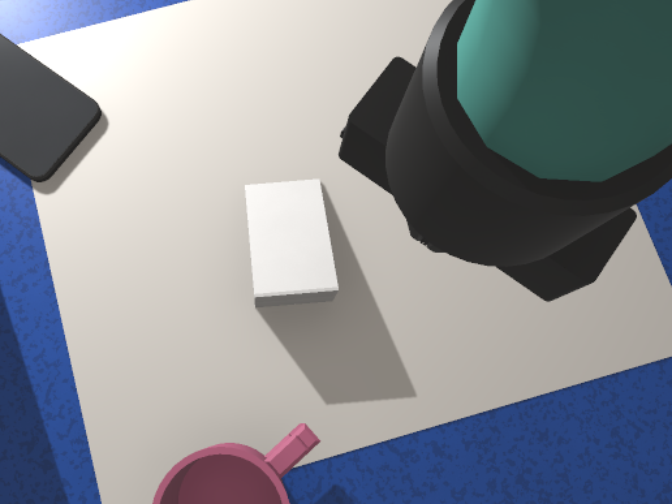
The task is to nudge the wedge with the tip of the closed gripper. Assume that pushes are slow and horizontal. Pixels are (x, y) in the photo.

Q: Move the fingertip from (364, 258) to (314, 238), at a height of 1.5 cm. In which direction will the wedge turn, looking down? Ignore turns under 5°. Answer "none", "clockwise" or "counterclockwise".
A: counterclockwise

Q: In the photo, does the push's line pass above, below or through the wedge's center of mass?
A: Above it

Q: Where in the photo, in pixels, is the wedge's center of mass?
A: (290, 255)

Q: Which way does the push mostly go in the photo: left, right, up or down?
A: left
